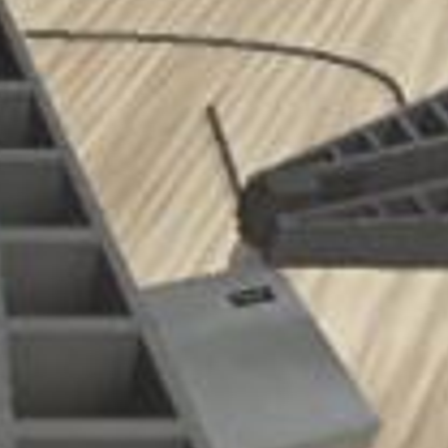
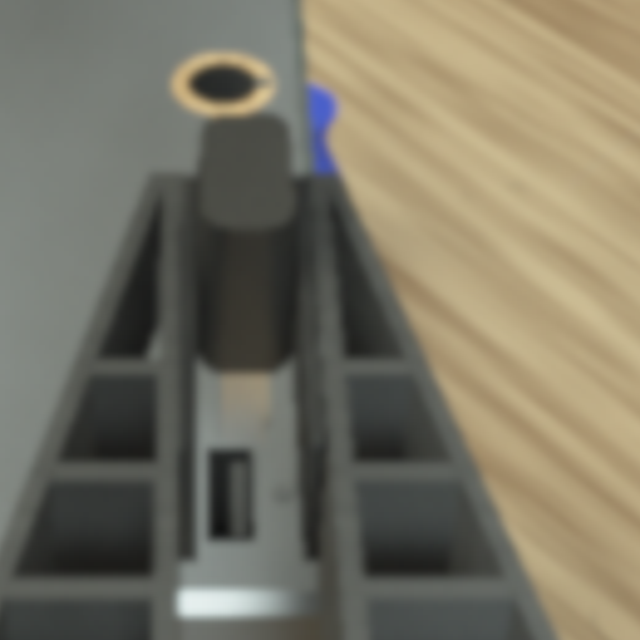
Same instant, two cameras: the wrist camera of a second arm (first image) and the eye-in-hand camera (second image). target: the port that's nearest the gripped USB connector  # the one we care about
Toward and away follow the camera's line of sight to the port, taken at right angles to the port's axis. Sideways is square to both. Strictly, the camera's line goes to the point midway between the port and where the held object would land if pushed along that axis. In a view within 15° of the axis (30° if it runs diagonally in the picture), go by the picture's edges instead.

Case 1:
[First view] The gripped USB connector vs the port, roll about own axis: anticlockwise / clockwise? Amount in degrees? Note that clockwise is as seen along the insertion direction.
0°
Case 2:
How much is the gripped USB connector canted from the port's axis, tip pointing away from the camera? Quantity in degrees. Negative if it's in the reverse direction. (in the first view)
-4
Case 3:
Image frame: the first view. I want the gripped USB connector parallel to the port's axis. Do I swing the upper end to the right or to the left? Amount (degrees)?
left, 5°
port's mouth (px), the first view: [251, 297]
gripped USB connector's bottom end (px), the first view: [249, 267]
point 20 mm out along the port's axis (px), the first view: [270, 246]
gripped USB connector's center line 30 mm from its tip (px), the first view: [290, 184]
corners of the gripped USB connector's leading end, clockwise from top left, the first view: [224, 263], [265, 258], [274, 272], [232, 277]
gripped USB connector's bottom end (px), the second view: [241, 393]
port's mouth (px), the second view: [230, 493]
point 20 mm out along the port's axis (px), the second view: [232, 352]
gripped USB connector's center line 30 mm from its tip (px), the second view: [246, 179]
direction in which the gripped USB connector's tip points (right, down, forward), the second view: [0.00, 0.66, 0.75]
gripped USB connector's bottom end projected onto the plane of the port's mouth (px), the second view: [240, 471]
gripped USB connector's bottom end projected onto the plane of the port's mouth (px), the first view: [239, 296]
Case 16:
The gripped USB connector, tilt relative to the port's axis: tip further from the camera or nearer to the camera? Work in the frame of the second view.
further
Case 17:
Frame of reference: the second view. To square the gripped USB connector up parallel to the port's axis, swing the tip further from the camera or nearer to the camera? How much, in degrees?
nearer, 7°
